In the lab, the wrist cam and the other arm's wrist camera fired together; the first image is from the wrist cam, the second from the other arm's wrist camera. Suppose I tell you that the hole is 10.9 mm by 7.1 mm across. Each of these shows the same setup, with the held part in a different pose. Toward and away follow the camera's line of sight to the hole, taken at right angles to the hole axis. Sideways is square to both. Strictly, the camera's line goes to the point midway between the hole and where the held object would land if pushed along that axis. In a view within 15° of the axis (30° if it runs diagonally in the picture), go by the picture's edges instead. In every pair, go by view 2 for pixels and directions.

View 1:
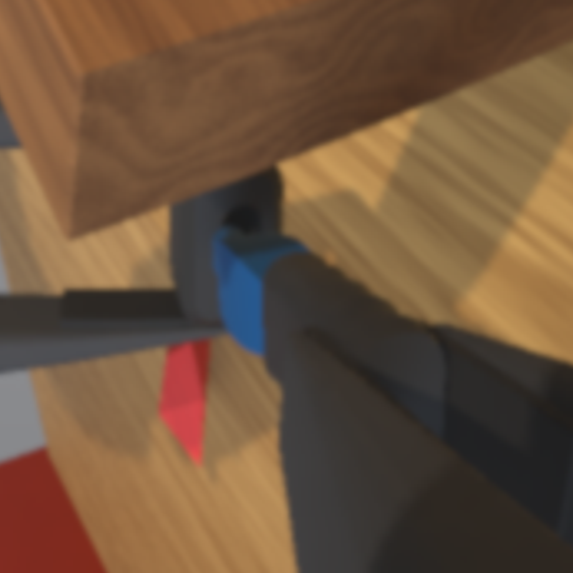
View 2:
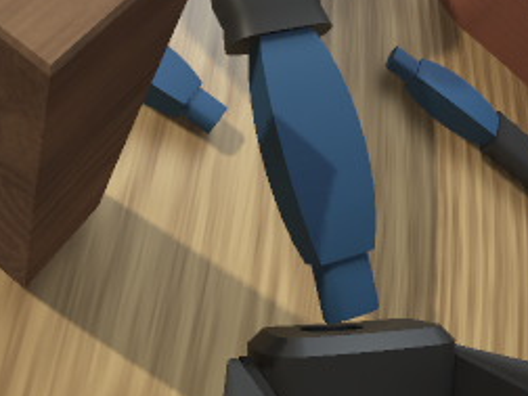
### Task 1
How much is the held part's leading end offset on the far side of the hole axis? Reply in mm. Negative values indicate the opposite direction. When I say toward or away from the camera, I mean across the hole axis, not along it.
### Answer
-2.0
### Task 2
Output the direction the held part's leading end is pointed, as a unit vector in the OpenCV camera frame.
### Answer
[0.24, 0.97, -0.09]

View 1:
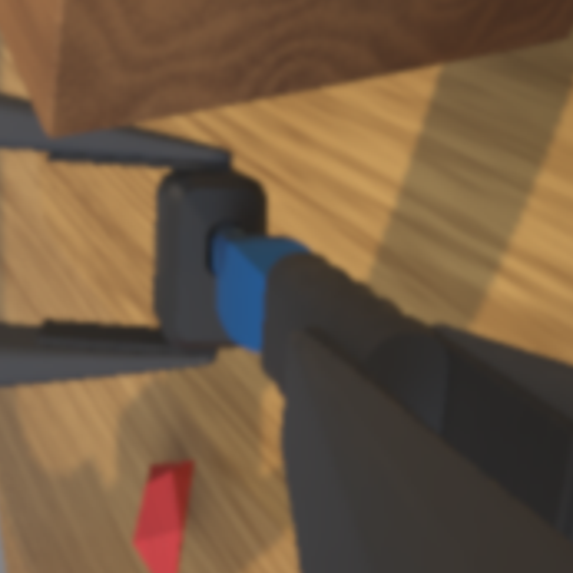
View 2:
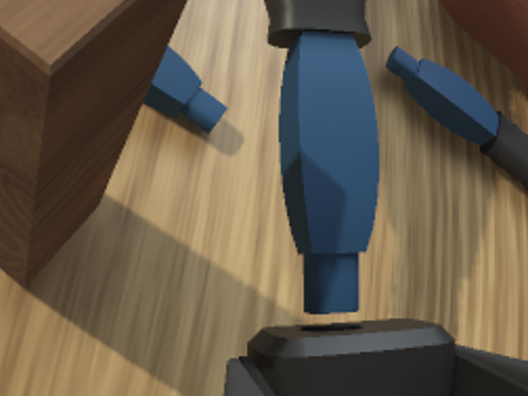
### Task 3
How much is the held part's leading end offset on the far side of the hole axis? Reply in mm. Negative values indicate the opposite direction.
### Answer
0.0
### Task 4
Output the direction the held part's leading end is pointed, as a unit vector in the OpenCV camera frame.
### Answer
[0.00, 0.99, -0.11]

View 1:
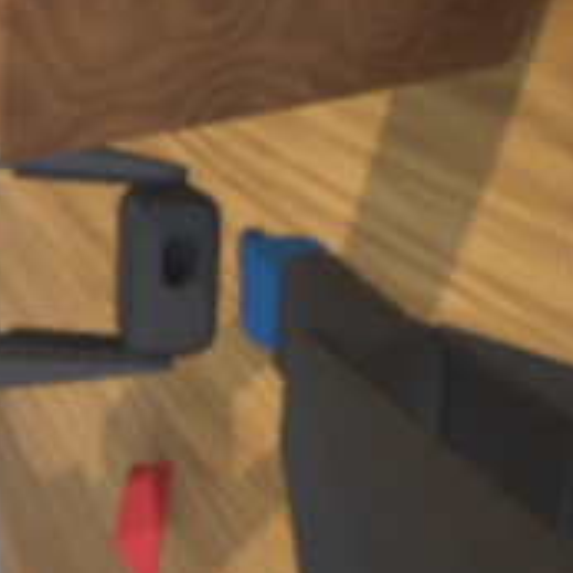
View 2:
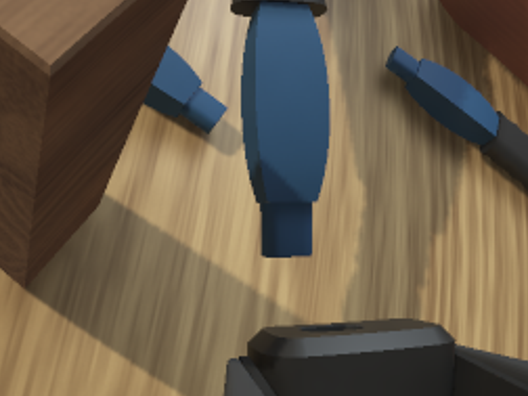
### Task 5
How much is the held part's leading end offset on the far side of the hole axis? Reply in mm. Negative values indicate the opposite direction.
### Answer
9.3
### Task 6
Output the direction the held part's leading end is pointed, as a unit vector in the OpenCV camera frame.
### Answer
[0.00, 1.00, -0.05]
